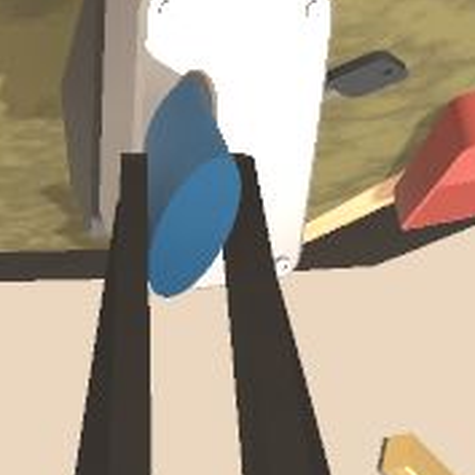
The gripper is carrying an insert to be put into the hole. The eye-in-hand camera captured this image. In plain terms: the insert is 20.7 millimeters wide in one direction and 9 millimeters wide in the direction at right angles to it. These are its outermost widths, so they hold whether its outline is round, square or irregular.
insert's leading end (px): [172, 128]
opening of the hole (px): [192, 122]
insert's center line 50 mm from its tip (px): [189, 210]
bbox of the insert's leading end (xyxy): [142, 80, 202, 174]
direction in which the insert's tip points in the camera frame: [-0.02, -0.24, 0.97]
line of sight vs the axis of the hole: 28°
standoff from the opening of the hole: 1.4 mm
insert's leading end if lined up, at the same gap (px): [194, 125]
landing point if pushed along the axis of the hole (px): [170, 125]

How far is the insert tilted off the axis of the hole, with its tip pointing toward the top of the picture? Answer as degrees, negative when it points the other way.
-9

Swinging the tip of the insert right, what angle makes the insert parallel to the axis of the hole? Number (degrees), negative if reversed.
-13

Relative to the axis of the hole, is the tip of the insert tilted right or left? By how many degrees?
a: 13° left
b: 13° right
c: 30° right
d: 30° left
b

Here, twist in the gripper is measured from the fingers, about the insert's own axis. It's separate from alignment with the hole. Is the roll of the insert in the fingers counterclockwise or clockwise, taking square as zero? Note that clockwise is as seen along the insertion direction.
clockwise

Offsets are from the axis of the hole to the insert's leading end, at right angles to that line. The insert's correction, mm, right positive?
4.5 mm

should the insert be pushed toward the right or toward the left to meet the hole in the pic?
toward the right

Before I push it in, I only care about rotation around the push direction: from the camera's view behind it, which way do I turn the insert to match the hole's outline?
Counterclockwise
